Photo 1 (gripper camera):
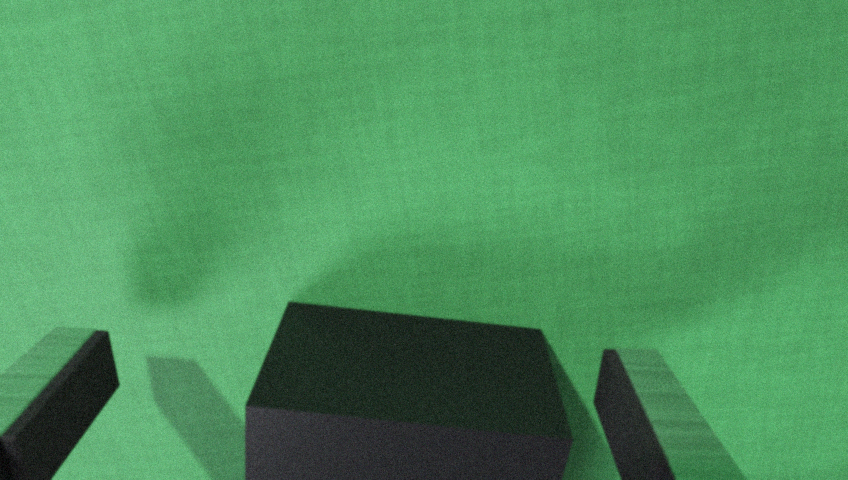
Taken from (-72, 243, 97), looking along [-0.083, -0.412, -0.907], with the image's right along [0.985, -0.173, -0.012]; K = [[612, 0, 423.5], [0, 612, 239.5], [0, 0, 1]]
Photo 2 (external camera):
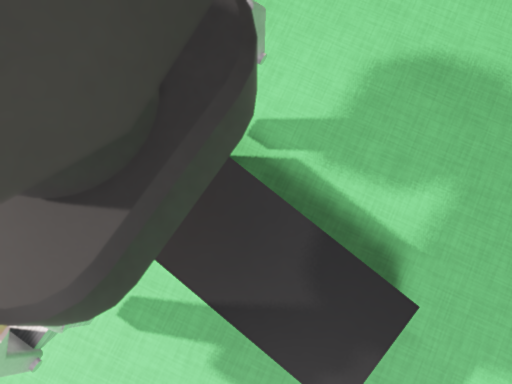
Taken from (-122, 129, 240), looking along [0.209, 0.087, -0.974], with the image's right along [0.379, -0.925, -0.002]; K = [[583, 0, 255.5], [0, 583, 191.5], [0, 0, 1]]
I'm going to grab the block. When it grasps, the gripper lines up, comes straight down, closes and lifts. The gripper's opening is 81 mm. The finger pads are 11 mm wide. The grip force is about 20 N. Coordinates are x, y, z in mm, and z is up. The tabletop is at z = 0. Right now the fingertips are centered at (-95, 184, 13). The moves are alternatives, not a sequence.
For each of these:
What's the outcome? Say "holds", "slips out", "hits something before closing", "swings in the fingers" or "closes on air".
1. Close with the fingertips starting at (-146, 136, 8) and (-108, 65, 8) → slips out
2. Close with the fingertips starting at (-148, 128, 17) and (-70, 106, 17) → holds
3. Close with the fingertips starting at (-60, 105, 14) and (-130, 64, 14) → slips out
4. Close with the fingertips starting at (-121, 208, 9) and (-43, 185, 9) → closes on air
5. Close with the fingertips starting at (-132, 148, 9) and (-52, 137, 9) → holds
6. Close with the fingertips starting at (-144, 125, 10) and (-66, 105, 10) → holds
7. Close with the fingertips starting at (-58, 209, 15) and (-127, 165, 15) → slips out
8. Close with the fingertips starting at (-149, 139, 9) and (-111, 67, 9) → slips out
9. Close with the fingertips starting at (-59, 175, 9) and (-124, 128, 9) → hits something before closing
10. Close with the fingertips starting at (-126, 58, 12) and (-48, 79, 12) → closes on air
